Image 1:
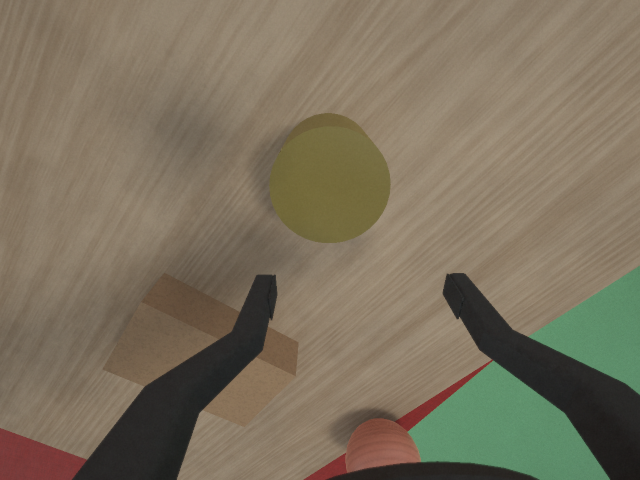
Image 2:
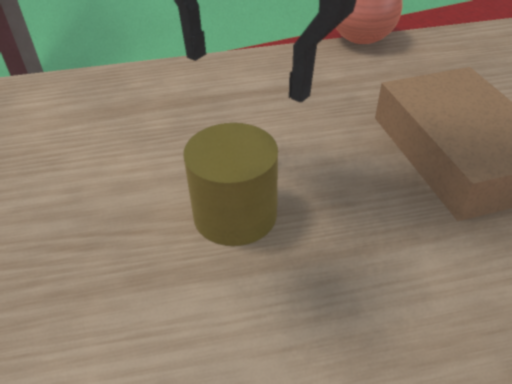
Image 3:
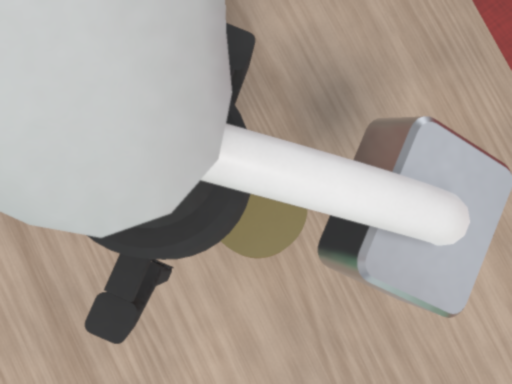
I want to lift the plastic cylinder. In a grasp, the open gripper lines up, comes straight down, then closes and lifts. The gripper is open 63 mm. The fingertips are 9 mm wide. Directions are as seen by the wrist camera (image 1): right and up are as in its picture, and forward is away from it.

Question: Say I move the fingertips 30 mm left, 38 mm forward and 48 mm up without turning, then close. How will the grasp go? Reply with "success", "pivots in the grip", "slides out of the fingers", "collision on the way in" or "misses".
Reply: collision on the way in
